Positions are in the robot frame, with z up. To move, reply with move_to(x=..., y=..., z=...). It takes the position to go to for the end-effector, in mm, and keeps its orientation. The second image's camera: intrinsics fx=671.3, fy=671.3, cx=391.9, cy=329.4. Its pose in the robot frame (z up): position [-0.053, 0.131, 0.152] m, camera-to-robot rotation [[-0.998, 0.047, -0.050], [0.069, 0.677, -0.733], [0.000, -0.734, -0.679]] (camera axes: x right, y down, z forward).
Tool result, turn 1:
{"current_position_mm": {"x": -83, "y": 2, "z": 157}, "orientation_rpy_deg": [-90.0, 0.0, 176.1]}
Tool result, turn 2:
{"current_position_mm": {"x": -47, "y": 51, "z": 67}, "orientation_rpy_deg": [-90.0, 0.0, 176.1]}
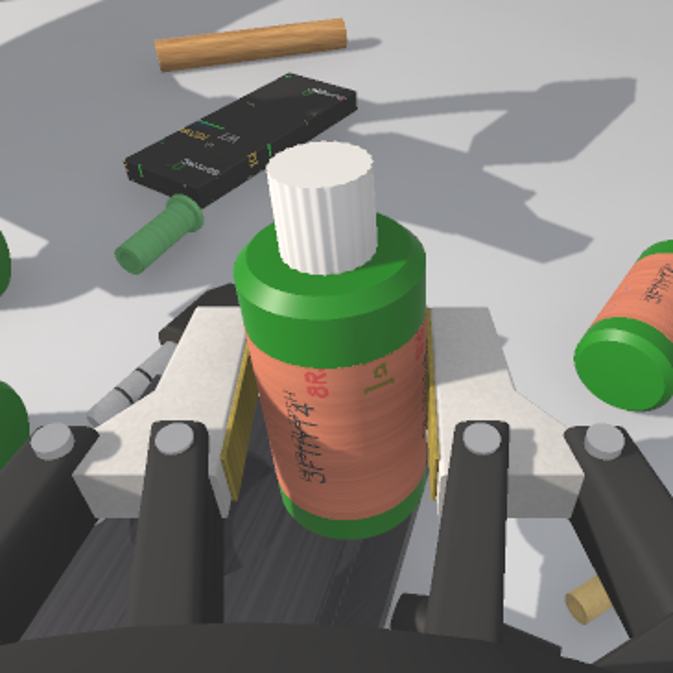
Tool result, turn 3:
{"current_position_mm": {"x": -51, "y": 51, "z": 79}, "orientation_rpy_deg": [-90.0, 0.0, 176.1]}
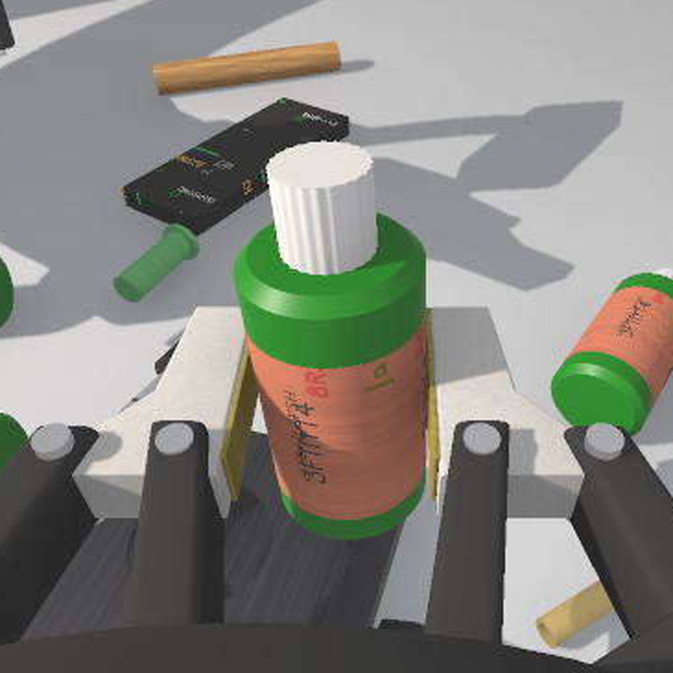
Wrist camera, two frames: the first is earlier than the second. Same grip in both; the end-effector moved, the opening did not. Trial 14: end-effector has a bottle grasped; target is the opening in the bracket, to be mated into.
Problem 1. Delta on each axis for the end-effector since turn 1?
{"x": 32, "y": 49, "z": -78}
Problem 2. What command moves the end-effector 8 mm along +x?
move_to(x=-43, y=51, z=79)
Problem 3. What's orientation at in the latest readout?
[-90.0, 0.0, 176.1]
